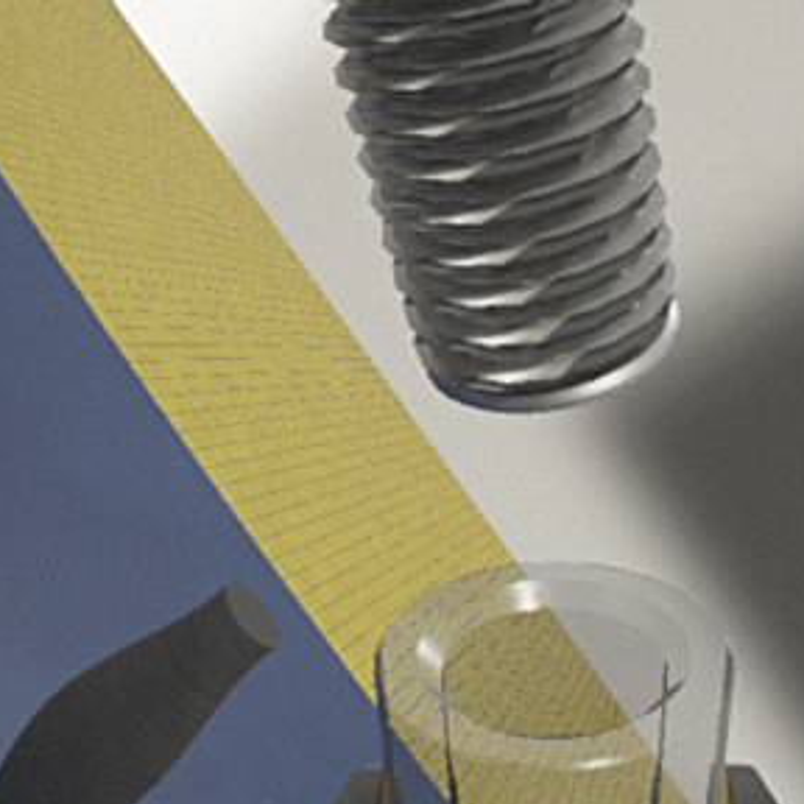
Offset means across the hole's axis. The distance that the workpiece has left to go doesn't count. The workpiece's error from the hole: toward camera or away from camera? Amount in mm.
Toward camera, 2.3 mm.
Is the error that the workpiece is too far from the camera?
No
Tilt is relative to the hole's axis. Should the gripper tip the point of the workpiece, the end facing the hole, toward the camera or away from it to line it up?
Toward the camera
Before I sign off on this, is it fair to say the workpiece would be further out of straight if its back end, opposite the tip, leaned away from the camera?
No
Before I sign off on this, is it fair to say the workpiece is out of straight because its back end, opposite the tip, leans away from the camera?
No
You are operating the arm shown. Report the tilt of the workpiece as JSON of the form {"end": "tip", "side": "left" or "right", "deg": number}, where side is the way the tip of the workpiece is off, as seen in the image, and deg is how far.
{"end": "tip", "side": "right", "deg": 11}
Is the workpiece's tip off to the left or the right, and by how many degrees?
The right, 11°
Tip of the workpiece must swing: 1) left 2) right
1
